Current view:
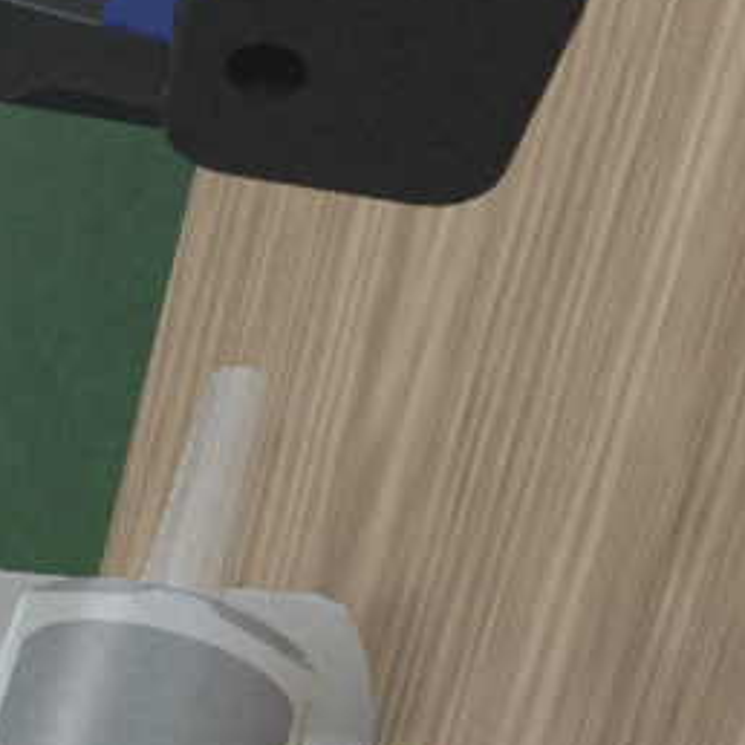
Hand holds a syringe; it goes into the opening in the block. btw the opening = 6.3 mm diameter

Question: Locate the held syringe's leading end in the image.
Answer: [242, 384]

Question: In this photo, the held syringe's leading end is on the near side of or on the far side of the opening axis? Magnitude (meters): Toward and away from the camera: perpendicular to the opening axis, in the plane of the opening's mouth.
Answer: far side, 0.0055 m

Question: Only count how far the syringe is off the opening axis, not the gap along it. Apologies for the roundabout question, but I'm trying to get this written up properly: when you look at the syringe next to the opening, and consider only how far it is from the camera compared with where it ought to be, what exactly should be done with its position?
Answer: Move it closer to the camera

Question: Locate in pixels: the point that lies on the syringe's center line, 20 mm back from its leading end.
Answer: [168, 645]

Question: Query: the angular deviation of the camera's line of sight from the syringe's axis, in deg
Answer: 59°

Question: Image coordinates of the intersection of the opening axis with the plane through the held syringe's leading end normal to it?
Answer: [244, 342]

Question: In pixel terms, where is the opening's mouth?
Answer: [266, 71]

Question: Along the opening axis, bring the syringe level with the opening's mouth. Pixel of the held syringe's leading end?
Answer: [264, 117]

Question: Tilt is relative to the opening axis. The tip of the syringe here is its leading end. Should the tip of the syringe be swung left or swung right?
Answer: It should be swung left.

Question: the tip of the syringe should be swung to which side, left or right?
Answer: left

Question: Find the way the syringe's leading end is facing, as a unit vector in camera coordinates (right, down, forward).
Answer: [0.19, -0.79, 0.58]

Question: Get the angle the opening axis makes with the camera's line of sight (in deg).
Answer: 50°

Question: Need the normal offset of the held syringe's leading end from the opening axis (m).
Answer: 0.0055 m

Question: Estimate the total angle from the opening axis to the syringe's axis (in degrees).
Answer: 10°
